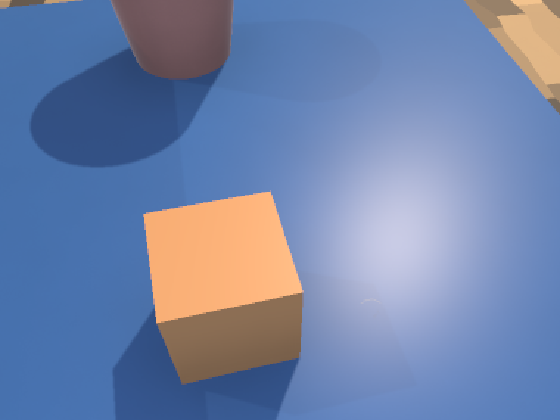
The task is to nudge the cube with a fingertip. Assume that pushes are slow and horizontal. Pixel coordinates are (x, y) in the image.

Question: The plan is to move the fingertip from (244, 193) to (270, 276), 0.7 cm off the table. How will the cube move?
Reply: It slides, and turns clockwise by about 30° (seen from above).
